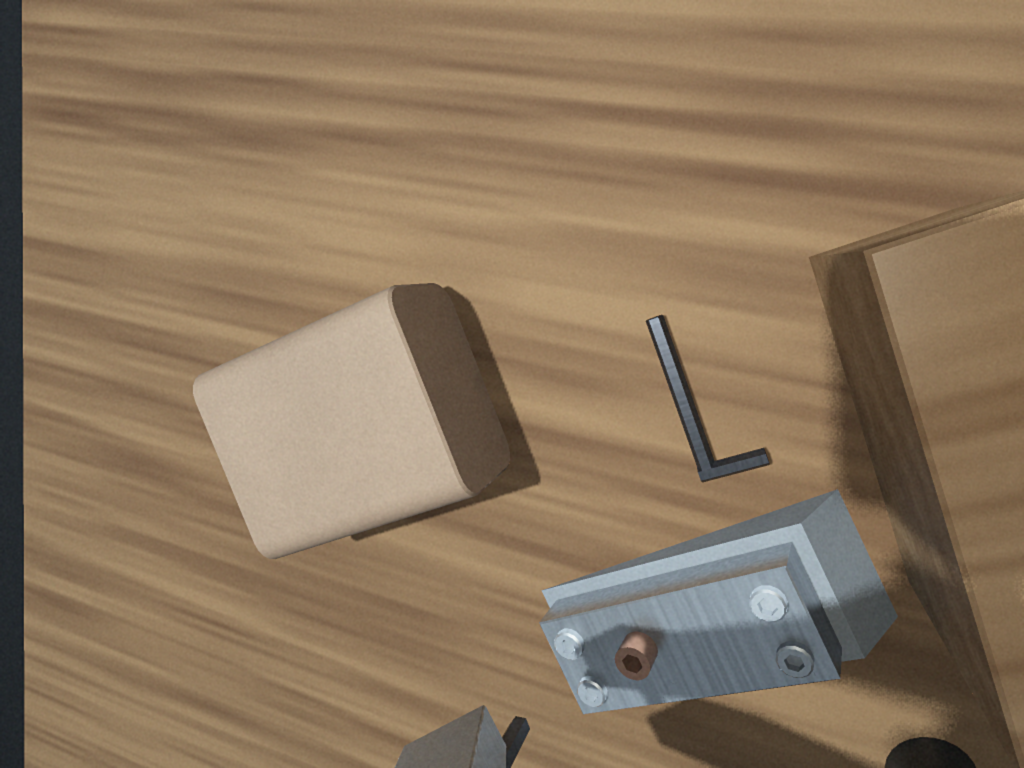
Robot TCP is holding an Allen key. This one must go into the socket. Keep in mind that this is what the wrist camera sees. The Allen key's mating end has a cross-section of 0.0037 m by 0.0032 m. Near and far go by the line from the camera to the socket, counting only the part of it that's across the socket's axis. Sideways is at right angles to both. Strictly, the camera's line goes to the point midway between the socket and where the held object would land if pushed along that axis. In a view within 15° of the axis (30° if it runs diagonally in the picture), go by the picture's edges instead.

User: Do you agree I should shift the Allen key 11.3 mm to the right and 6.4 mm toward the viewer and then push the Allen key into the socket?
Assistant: No. Tilt the Allen key's tail end 3.3° to the left and 25.2° away from the viewer, pivoting on its leading end. Twist it 2.1° clockwise, as seen from its tail end. Then make that move, and slide it straight in.
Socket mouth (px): (632,663)
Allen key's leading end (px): (520,726)
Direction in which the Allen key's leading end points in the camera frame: [0.21, 0.12, 0.97]
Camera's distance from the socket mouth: 14.1 cm
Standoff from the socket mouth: 22.3 mm
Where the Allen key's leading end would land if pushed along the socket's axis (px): (569,651)
